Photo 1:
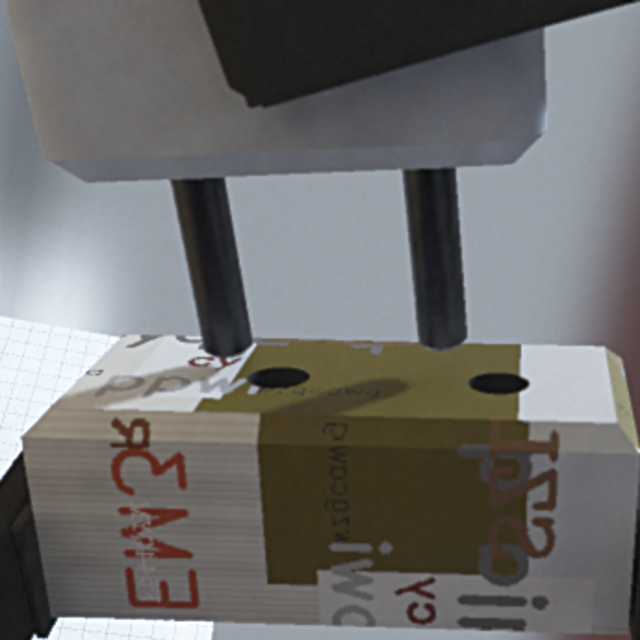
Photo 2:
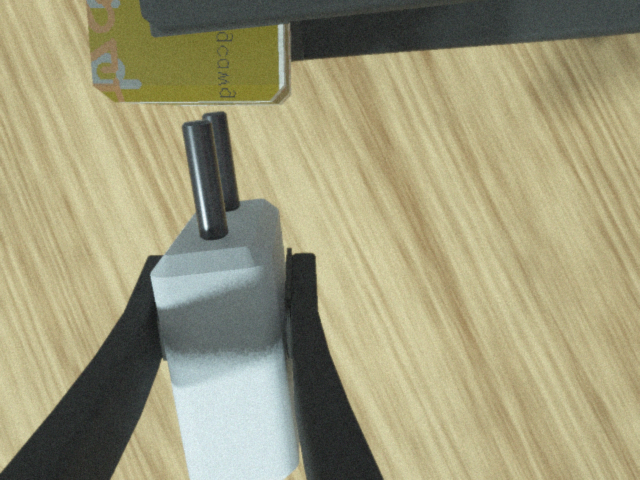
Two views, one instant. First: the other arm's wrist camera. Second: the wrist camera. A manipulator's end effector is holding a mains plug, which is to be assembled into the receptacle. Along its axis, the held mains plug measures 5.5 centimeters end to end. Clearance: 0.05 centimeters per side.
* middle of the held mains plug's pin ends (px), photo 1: (335, 346)
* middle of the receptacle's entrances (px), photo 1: (388, 380)
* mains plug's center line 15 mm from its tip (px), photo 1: (313, 180)
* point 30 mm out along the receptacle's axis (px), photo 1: (379, 9)
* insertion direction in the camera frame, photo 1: [-0.02, 0.91, 0.41]
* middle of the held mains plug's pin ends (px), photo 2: (205, 116)
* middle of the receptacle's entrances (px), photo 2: (222, 103)
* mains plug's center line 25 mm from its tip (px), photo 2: (229, 266)
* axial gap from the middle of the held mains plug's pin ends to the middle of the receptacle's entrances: 2 mm
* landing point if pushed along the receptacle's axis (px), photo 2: (205, 104)
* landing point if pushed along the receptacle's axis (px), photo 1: (336, 365)

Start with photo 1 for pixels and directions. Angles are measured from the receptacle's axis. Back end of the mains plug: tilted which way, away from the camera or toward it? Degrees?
Toward the camera, 5°

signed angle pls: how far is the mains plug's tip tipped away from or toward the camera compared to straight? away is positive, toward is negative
+5°

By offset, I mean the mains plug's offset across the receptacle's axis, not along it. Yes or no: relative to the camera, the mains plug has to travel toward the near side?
Yes

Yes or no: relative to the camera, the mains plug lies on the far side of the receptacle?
Yes

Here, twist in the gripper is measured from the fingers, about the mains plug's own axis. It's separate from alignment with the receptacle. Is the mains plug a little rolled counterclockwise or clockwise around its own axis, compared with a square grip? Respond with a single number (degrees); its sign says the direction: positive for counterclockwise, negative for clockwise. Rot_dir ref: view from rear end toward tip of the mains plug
0

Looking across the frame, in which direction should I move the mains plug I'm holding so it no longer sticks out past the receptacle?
To the right.

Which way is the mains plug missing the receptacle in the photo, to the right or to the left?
It's missing it to the left.
